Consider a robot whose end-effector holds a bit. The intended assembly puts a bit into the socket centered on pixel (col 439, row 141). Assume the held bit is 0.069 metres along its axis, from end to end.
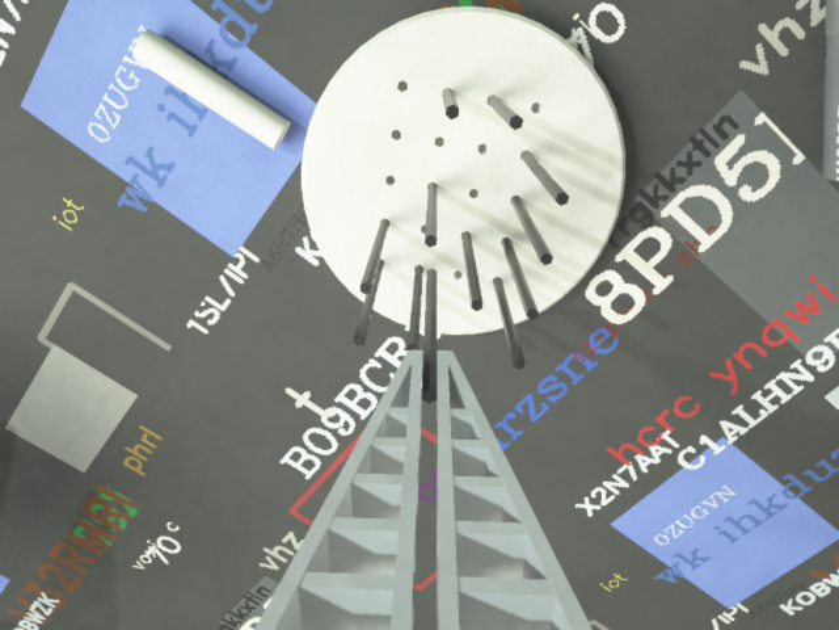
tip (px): x=431, y=273
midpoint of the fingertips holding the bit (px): x=430, y=365
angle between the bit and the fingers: 0°

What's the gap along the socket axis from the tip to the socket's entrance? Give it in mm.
Hard to tell from nearly end-on: probably 38 to 60 mm. A side view would settle it.
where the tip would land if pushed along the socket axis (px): x=432, y=233

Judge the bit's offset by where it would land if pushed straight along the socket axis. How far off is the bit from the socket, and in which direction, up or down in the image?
31.7 mm down

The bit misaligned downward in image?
Yes

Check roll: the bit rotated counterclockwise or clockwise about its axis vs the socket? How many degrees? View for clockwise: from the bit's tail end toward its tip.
Hard to tell from this view: probably between 11° clockwise and 19° counterclockwise. I'd look again from closer, or from another side.

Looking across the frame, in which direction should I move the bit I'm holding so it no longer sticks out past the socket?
To the right.

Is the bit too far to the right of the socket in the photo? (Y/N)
N
